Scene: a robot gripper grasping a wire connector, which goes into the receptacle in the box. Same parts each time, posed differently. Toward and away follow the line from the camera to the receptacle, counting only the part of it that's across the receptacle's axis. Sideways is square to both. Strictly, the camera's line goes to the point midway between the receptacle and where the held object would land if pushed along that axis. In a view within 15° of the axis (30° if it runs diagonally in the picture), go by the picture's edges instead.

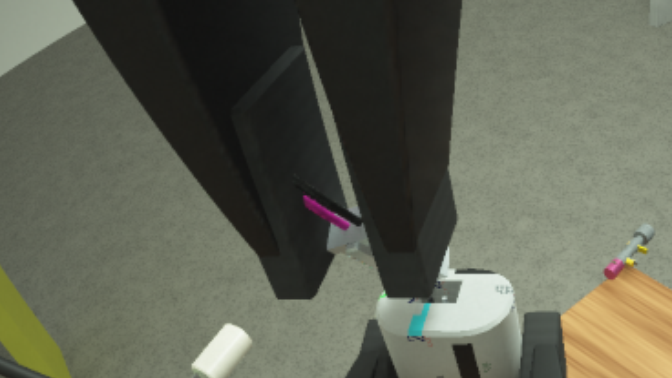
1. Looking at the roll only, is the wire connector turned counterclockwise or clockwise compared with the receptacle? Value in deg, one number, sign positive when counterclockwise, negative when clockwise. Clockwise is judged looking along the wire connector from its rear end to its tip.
0
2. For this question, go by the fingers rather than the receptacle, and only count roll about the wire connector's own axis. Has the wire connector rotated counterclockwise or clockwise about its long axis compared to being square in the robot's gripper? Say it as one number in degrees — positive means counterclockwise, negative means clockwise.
5
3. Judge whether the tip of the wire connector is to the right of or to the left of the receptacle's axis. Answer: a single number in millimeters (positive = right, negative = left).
0.0
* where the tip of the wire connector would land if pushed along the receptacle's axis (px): (435, 291)
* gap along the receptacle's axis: 5.3 mm

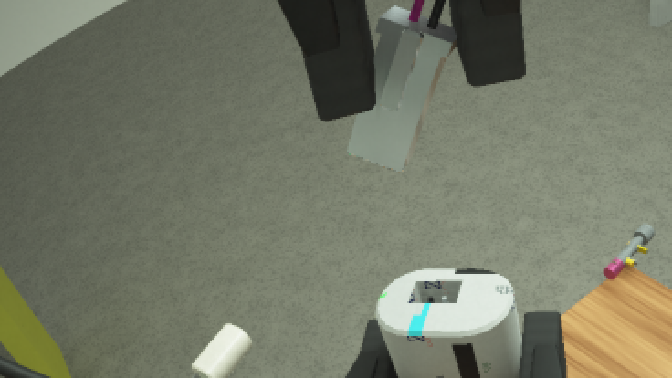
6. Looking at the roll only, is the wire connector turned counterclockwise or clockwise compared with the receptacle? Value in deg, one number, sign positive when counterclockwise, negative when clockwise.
-1
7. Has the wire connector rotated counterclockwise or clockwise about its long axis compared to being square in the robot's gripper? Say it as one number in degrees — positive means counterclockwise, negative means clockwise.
-22
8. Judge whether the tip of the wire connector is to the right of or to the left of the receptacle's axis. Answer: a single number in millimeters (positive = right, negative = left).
-3.1
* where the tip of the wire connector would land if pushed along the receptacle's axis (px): (422, 315)
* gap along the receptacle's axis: 30.0 mm

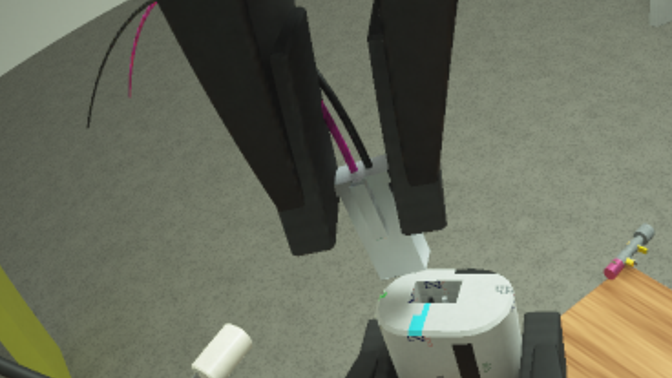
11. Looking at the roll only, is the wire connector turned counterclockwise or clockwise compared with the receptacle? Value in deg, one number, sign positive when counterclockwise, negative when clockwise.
7
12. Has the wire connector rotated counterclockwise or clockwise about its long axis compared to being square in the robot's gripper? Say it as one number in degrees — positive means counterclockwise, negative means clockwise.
-11
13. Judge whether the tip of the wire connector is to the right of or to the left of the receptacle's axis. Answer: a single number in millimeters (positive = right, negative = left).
-3.6
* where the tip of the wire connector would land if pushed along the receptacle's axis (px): (412, 287)
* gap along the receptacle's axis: 4.7 mm

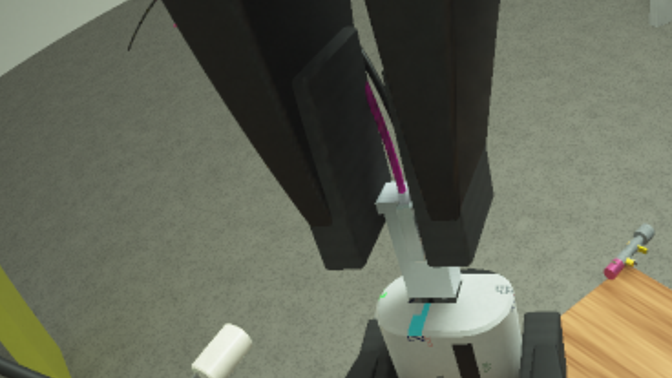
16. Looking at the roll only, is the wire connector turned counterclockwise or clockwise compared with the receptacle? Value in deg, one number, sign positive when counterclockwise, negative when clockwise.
0
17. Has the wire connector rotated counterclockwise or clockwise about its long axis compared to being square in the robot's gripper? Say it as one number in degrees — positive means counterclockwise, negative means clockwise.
0
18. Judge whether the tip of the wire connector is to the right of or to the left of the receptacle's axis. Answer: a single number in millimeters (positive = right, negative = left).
0.2
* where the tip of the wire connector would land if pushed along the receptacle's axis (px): (436, 291)
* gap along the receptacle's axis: 0.7 mm

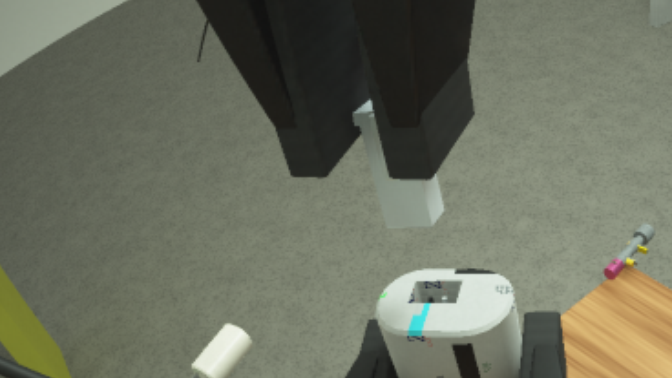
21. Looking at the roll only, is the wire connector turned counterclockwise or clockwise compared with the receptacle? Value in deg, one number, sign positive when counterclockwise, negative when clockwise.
-7
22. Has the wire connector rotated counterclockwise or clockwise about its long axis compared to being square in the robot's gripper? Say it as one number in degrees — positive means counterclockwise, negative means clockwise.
0
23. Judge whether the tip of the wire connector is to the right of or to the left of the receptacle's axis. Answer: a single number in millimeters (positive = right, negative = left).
-0.2
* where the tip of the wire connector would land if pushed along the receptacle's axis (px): (432, 285)
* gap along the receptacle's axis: 13.6 mm

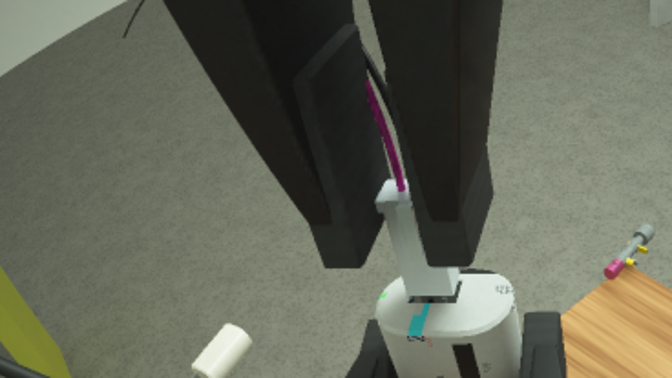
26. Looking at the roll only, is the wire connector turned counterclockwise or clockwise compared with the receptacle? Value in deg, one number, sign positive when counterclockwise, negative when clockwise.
0
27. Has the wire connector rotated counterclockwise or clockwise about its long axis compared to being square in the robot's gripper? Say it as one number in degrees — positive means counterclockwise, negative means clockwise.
0
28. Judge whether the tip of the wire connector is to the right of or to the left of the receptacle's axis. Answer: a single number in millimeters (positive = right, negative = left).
0.0
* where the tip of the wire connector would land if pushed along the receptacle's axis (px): (435, 291)
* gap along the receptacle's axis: 1.1 mm

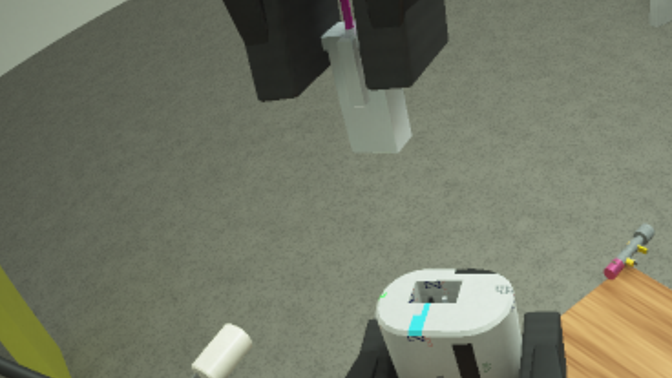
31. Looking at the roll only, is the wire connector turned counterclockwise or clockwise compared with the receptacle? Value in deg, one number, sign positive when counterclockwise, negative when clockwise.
-8
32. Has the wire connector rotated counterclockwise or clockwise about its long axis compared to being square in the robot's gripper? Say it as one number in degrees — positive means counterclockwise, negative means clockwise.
-8
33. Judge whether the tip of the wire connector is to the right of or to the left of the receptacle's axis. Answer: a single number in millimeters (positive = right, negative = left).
-2.5
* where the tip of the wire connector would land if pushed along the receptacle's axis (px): (414, 268)
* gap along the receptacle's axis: 25.0 mm
